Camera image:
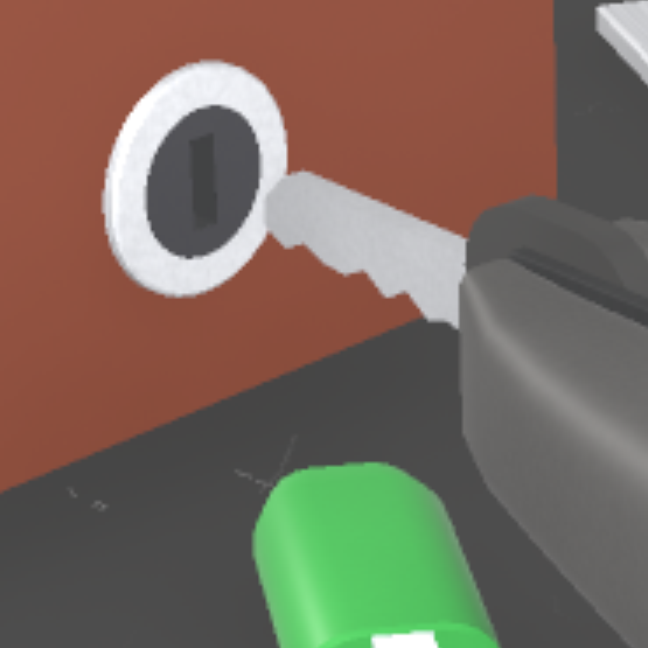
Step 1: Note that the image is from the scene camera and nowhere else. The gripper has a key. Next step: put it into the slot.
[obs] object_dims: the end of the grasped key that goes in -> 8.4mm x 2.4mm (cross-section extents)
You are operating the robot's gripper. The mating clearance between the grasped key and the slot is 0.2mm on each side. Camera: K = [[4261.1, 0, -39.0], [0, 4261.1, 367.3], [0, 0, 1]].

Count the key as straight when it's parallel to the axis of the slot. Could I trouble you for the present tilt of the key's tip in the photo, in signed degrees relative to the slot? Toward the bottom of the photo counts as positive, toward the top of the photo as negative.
-3°

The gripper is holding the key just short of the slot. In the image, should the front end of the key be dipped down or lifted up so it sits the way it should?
down

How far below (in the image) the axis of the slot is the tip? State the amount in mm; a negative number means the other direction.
0.3

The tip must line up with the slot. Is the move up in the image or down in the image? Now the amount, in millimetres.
up, 0.3 mm

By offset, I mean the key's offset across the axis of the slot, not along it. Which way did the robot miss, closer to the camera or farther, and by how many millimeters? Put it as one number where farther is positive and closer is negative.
-0.8 mm

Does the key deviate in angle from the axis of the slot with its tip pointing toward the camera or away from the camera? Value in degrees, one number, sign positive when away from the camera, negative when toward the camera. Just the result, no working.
6
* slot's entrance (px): (203, 182)
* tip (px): (275, 208)
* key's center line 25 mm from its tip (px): (450, 286)
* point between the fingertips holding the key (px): (541, 326)
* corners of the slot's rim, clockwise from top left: (189, 140), (212, 132), (217, 222), (194, 231)
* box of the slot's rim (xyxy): [189, 132, 217, 231]
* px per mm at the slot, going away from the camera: 7.6
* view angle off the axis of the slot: 46°
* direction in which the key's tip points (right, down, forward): [-0.54, -0.29, 0.79]
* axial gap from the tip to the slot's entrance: 10.3 mm
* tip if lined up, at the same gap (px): (281, 208)
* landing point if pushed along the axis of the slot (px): (196, 182)
